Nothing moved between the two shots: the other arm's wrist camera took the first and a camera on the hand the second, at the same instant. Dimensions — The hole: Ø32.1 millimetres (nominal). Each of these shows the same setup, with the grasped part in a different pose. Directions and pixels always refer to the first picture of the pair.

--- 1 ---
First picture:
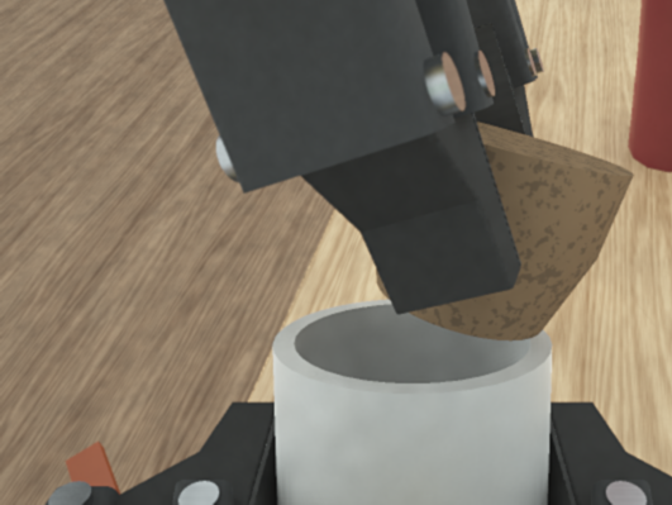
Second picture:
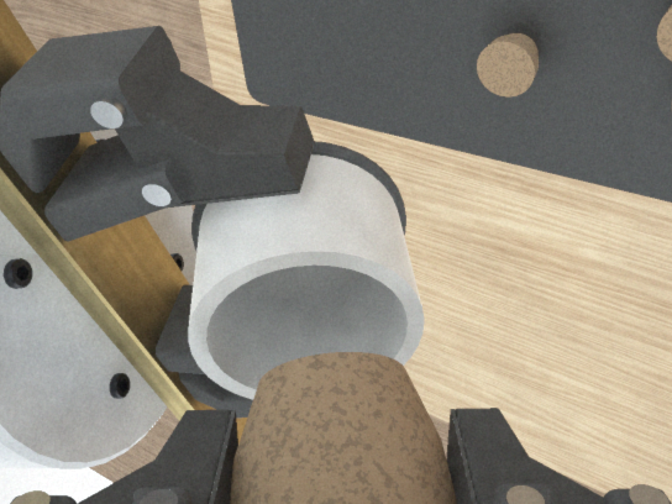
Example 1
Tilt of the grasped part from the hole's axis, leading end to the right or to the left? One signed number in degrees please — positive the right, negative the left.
-14.7
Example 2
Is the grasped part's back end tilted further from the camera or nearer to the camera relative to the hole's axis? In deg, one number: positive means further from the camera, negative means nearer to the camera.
-4.2
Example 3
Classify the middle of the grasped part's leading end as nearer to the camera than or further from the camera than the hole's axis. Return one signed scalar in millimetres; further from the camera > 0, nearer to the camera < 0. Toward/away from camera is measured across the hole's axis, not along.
1.9
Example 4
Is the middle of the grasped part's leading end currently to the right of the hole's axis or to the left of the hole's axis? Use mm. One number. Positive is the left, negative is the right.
-6.5
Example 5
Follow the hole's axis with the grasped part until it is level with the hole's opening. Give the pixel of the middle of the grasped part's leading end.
(459, 332)
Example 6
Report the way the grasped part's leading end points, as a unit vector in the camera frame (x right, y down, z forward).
[-0.25, 0.94, 0.22]
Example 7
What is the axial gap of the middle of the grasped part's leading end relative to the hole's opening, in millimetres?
4.7

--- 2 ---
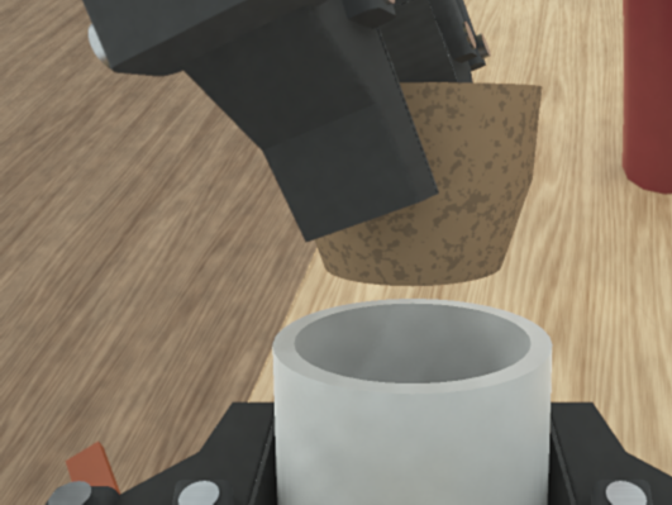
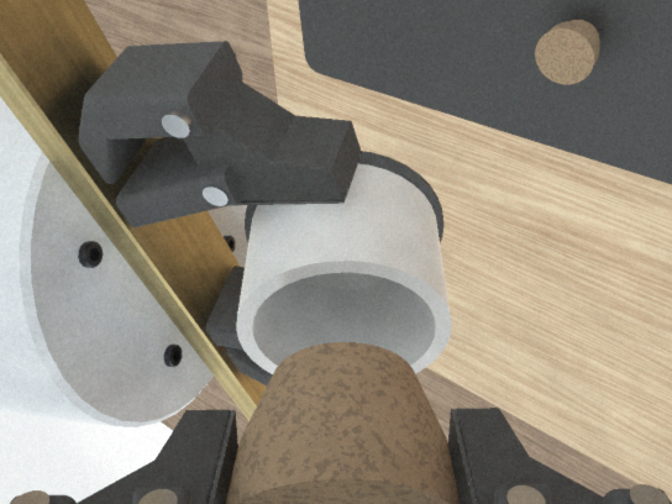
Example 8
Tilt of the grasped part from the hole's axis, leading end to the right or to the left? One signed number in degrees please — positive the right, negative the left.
0.4
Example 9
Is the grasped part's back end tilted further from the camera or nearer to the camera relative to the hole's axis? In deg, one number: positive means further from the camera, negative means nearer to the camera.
-0.2
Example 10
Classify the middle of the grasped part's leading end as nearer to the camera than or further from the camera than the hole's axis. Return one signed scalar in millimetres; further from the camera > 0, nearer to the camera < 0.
0.0
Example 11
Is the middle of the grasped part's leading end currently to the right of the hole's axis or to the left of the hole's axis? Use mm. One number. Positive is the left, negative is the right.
-0.1
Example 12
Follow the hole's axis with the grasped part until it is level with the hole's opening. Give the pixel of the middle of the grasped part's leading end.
(413, 336)
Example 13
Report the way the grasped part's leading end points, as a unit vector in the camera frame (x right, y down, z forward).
[0.01, 0.99, 0.14]
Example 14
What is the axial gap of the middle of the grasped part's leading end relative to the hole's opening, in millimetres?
10.3

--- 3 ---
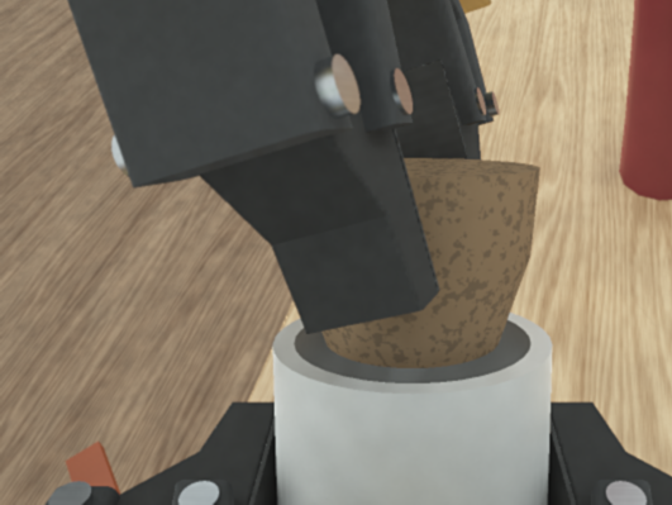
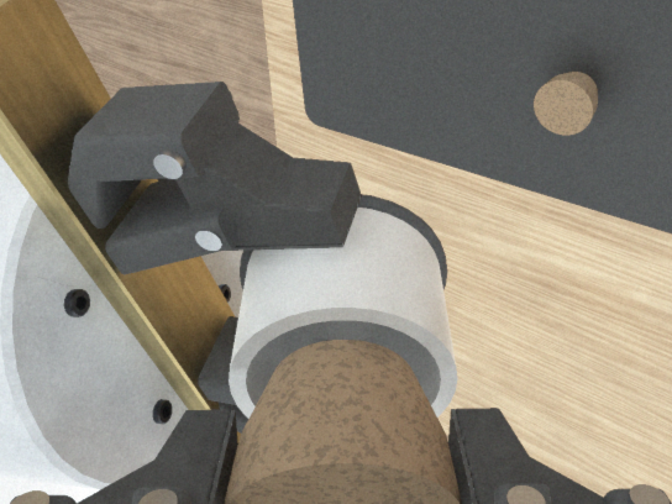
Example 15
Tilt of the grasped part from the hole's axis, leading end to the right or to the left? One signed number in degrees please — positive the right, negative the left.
0.0
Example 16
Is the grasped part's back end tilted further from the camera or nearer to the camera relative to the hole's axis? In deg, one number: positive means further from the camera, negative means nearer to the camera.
0.0
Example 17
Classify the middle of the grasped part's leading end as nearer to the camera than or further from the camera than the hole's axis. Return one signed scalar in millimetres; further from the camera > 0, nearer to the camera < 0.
0.0
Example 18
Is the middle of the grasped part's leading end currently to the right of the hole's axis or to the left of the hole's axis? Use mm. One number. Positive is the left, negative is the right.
0.0
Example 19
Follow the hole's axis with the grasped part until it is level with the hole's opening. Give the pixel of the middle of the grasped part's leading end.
(412, 336)
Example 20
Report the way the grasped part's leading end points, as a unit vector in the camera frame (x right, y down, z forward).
[0.00, 0.99, 0.14]
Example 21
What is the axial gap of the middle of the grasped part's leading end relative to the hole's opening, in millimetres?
0.1

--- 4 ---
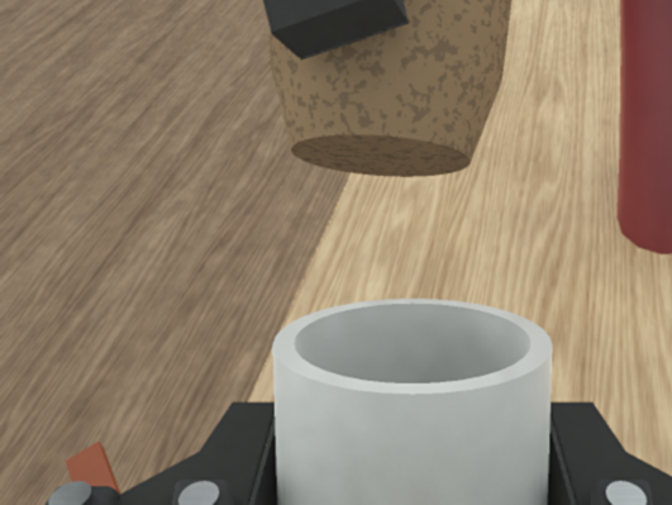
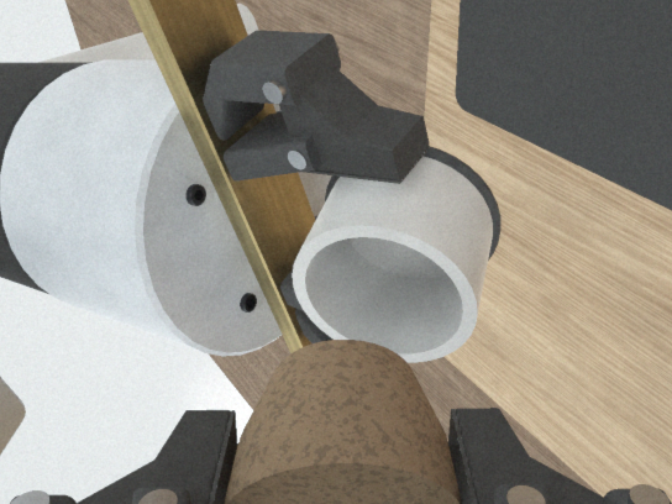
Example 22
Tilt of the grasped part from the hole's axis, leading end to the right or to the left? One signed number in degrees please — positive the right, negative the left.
-3.7
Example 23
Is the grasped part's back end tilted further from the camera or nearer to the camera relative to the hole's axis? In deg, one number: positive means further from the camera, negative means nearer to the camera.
16.7
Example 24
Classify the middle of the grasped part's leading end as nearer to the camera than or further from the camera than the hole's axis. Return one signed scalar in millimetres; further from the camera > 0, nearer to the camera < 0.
0.9
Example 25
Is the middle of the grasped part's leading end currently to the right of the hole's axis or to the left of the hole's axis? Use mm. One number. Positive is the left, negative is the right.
4.1
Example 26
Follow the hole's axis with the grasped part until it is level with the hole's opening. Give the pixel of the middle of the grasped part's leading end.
(382, 334)
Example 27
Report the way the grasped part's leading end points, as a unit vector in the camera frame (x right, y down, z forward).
[-0.06, 0.99, -0.15]
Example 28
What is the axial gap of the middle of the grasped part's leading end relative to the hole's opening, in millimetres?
24.4
